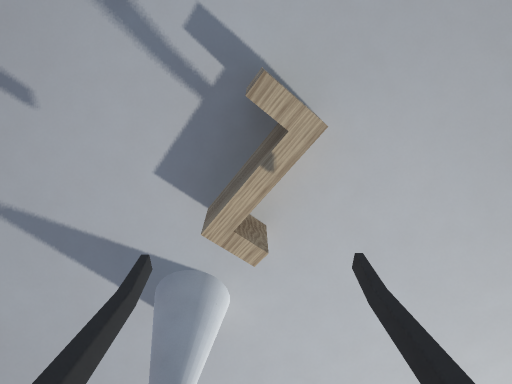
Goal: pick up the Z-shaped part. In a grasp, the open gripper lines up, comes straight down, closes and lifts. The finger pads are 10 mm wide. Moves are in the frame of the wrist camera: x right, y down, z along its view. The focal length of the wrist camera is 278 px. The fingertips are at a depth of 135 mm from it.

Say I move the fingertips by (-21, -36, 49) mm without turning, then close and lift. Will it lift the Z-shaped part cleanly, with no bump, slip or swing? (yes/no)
yes

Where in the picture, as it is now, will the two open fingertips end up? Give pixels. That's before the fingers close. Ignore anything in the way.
(147, 188) and (295, 187)

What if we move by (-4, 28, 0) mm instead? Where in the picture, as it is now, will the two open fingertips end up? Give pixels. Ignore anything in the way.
(143, 321) and (345, 319)

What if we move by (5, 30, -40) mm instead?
(122, 380) and (409, 376)

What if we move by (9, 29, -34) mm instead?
(139, 367) and (408, 363)

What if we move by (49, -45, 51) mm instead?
(253, 175) and (399, 175)

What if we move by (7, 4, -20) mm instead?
(150, 285) and (388, 283)

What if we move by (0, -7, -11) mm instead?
(141, 252) and (361, 250)

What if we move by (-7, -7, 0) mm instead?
(136, 248) and (338, 247)

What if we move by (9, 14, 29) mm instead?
(185, 273) and (351, 272)
